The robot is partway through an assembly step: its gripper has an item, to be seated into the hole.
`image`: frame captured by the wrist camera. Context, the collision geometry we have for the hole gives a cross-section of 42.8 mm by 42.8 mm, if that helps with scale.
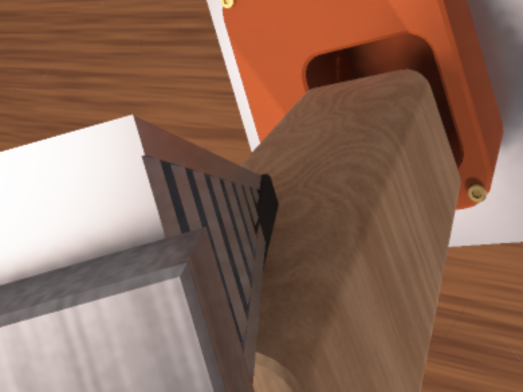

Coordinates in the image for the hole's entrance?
(378, 112)
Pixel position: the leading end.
(378, 141)
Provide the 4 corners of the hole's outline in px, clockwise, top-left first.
(298, 59), (425, 28), (466, 170), (336, 186)
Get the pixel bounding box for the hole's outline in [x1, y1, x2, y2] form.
[298, 28, 466, 186]
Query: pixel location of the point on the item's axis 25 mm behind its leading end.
(354, 189)
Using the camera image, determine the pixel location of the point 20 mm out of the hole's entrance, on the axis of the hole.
(356, 135)
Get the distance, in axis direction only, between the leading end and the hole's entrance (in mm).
6.4
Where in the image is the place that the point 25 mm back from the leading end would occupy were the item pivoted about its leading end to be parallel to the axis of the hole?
(349, 176)
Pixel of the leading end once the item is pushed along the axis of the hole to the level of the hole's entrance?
(384, 133)
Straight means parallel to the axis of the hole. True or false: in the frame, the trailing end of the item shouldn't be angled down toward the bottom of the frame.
True
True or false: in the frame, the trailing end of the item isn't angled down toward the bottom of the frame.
False
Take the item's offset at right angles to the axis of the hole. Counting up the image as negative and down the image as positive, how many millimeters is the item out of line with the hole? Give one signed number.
+6.5 mm
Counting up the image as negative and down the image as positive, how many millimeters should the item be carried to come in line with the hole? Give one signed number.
-6.5 mm
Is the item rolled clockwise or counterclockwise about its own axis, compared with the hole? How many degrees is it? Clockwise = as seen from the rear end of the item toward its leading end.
0.3° clockwise
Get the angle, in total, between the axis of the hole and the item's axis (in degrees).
8.4
